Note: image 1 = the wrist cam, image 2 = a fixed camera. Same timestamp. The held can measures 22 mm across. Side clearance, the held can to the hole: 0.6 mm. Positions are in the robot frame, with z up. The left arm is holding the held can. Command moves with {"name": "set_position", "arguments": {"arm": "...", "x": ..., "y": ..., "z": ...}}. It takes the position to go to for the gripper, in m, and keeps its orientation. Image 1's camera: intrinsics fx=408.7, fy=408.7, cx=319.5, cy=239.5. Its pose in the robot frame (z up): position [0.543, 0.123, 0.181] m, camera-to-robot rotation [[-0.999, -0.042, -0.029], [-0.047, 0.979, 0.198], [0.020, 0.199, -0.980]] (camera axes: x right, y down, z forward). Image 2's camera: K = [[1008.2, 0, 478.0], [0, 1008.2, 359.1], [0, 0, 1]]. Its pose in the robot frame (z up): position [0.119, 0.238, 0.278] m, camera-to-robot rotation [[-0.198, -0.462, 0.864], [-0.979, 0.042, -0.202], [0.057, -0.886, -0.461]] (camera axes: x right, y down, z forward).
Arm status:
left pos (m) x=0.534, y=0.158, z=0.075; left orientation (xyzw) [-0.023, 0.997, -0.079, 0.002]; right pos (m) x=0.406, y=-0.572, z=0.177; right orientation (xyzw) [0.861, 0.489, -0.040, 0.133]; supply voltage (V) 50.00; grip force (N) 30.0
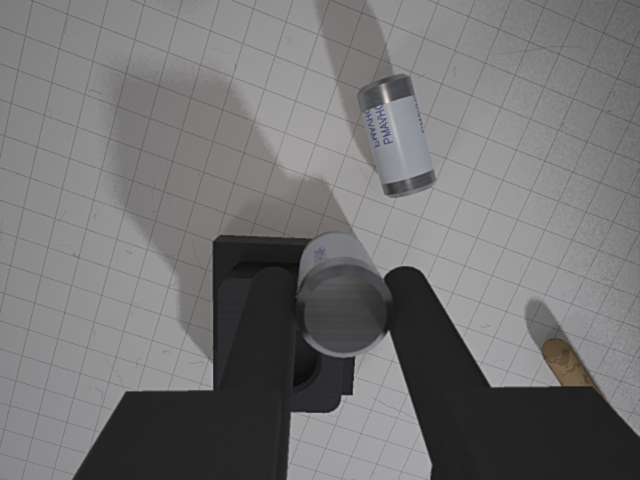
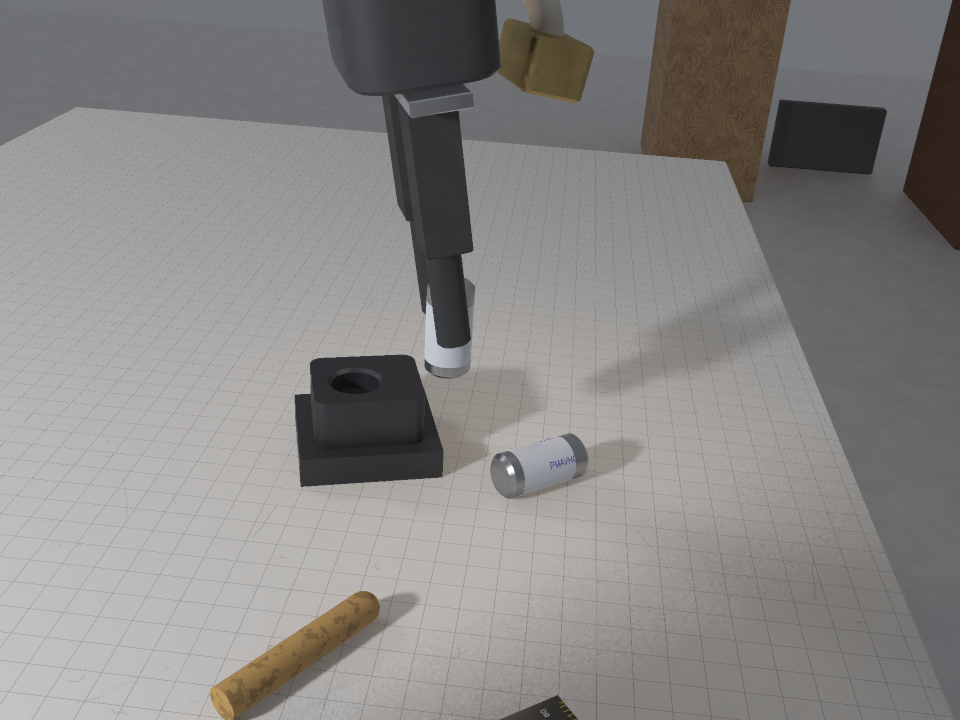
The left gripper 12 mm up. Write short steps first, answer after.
Now at x=0.534, y=0.158, z=0.075
Move by x=0.000, y=0.000, z=0.012
x: 0.534 + 0.000 = 0.534
y: 0.158 + 0.000 = 0.158
z: 0.075 + 0.012 = 0.087
So: {"name": "set_position", "arguments": {"arm": "left", "x": 0.534, "y": 0.158, "z": 0.087}}
